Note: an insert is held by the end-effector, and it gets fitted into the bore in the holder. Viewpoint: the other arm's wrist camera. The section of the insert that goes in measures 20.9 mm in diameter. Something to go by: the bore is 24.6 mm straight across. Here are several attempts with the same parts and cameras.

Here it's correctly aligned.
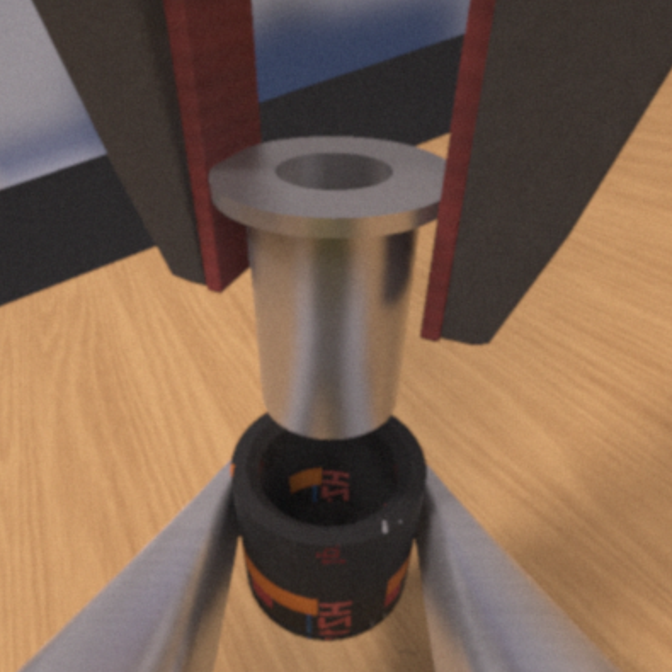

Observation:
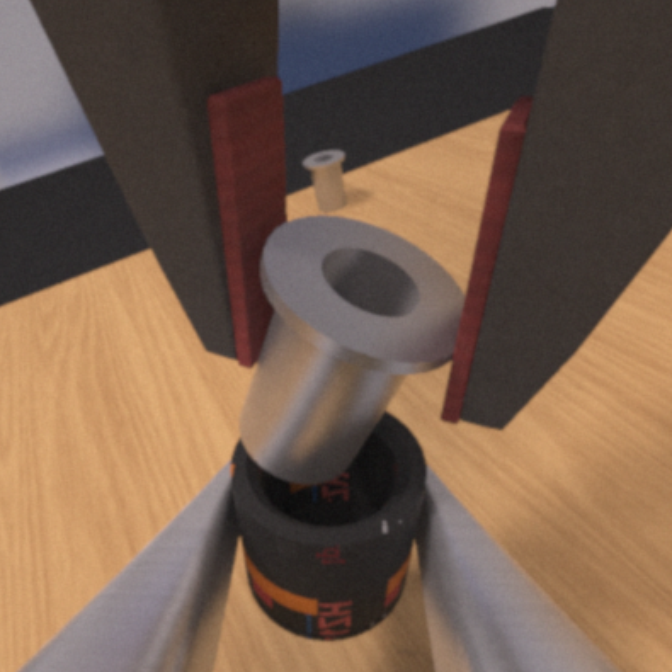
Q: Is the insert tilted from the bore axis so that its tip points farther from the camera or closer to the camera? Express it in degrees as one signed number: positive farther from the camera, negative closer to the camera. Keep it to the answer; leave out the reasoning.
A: 8.3

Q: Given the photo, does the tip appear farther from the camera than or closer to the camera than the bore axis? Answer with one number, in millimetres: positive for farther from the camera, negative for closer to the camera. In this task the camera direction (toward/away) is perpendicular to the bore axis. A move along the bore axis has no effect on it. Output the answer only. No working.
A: 2.7

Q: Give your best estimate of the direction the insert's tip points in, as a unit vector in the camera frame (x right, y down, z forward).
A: [-0.31, 0.65, 0.70]

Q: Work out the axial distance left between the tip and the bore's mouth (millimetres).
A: 4.6

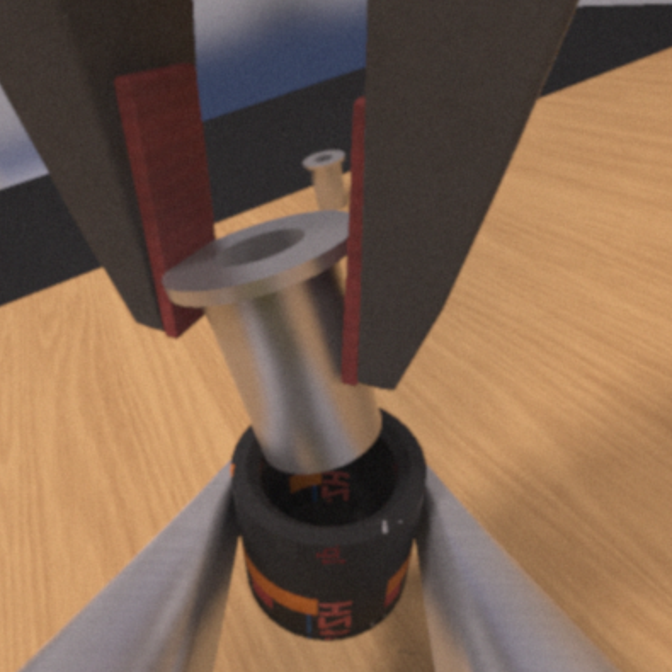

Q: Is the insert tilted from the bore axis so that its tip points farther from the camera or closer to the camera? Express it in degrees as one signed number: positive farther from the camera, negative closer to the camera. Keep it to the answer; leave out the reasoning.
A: -7.8

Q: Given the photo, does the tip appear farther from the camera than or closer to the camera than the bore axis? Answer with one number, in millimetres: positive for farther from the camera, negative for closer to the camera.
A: 2.1

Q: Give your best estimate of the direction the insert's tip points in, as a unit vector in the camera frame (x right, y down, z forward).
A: [0.27, 0.83, 0.50]

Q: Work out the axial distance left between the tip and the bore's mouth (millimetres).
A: 4.9

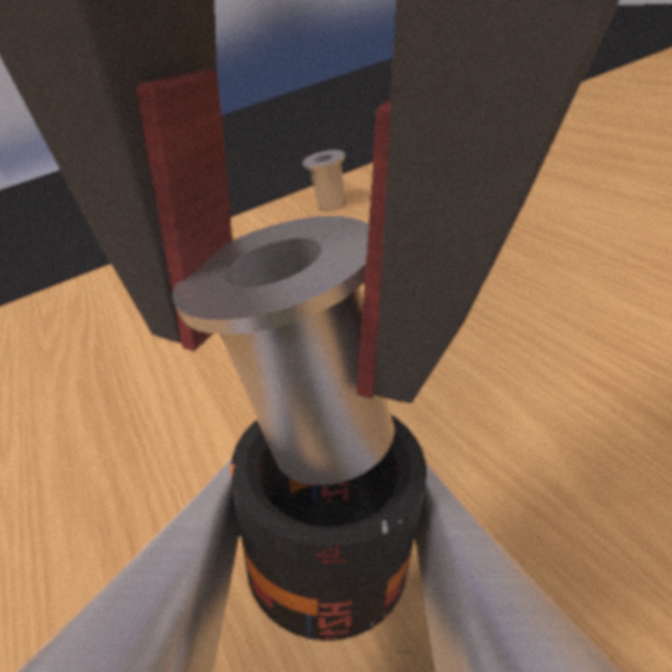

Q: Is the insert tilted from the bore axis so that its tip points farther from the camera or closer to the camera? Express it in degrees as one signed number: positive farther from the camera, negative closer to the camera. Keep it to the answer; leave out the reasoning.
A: -1.6

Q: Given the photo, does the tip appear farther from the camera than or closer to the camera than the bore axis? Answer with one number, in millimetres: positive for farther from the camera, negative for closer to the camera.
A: 1.4

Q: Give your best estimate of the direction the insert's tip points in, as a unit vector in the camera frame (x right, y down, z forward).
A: [0.26, 0.77, 0.58]

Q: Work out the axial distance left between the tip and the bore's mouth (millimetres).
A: 4.3

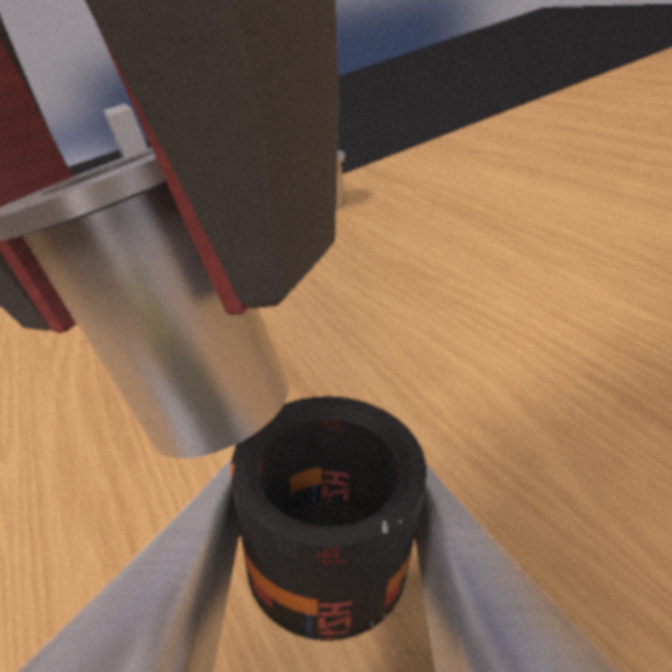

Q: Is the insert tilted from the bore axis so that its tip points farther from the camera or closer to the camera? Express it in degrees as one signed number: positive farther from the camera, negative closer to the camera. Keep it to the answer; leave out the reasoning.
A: -9.3

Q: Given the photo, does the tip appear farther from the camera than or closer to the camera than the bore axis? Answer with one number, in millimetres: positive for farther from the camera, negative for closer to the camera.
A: -4.8

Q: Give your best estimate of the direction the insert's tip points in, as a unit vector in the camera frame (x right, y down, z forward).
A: [0.30, 0.81, 0.50]

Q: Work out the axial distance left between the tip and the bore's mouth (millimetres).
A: 18.2

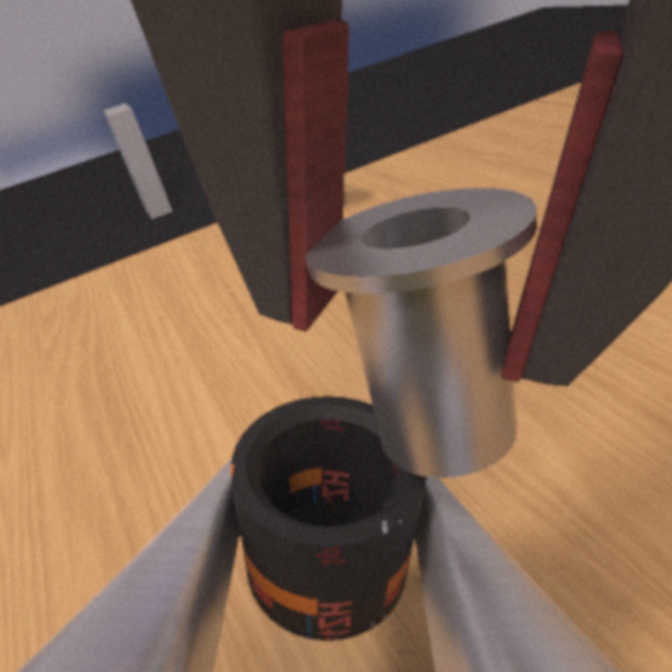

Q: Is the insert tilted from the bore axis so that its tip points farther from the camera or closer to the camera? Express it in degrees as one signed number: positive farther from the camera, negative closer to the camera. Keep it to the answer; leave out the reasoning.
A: -3.7

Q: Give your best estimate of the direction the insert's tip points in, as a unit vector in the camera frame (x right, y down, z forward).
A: [0.25, 0.82, 0.52]

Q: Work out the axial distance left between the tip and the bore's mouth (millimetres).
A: 9.9

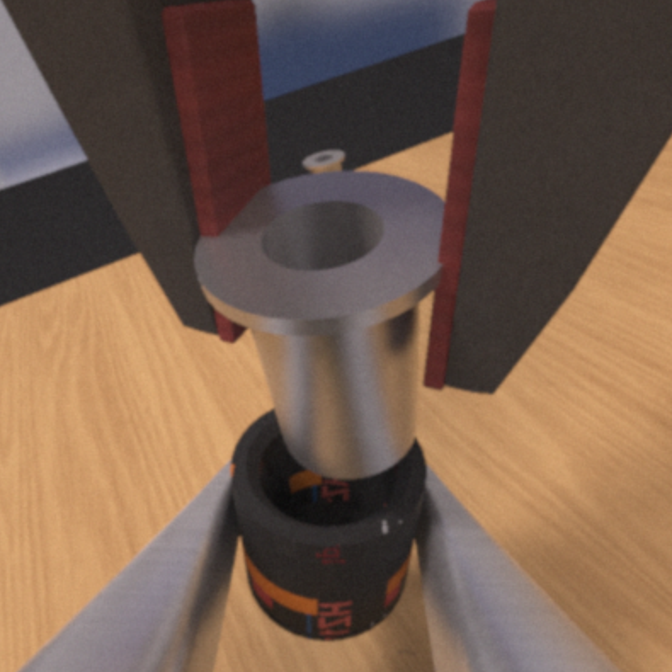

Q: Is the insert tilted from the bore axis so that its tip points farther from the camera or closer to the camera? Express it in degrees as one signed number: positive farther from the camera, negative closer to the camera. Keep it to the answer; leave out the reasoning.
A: 8.6

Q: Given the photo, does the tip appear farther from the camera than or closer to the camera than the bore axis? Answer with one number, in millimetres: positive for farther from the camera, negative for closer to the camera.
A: -2.7

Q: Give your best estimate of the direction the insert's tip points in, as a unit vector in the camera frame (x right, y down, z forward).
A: [0.13, 0.67, 0.73]

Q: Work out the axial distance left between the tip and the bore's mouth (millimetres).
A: 12.2
